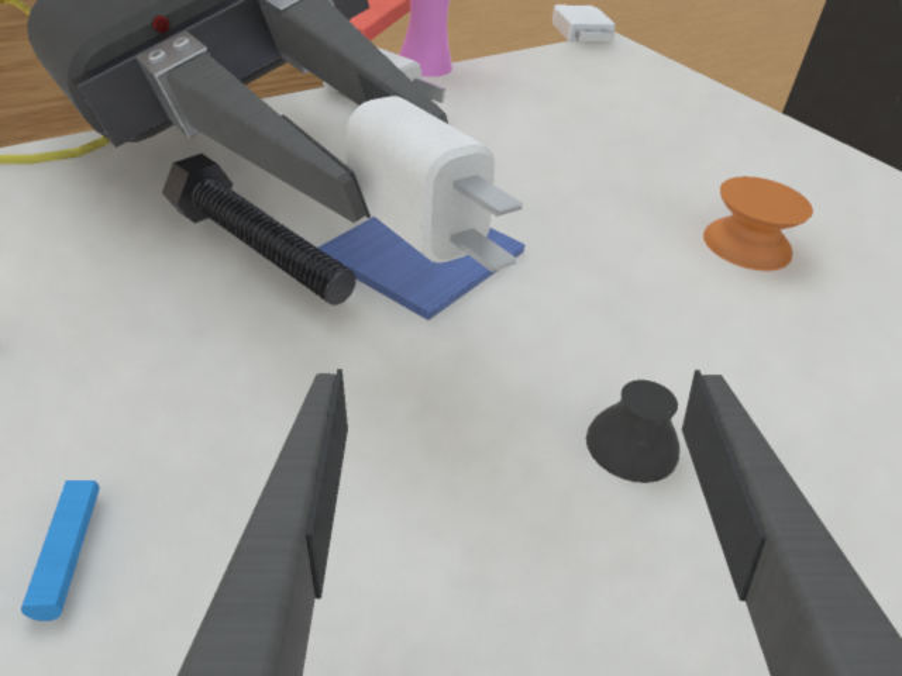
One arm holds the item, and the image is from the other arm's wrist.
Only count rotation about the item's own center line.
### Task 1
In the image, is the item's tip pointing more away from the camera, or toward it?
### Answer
Toward

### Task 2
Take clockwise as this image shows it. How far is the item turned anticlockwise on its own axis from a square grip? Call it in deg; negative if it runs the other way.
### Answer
-19.8
